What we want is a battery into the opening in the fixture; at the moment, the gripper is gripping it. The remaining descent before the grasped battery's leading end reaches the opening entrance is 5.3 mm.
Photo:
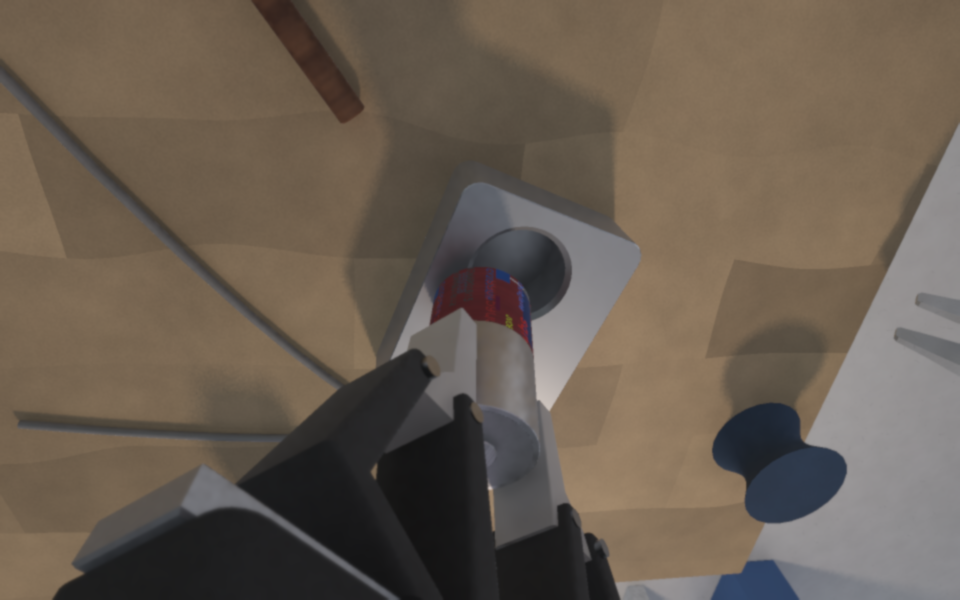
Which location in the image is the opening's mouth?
(519, 277)
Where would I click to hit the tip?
(481, 307)
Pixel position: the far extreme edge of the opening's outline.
(532, 315)
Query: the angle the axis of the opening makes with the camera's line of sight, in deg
29 degrees
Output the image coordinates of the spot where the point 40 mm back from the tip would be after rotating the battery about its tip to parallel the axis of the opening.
(501, 377)
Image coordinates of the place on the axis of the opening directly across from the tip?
(522, 284)
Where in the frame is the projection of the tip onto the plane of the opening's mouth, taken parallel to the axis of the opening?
(479, 299)
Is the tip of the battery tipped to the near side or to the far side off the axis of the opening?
Near side
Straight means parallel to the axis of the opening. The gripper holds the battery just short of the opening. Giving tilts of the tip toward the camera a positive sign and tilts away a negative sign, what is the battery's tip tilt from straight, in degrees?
+4°
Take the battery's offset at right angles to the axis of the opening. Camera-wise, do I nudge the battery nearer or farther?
nearer
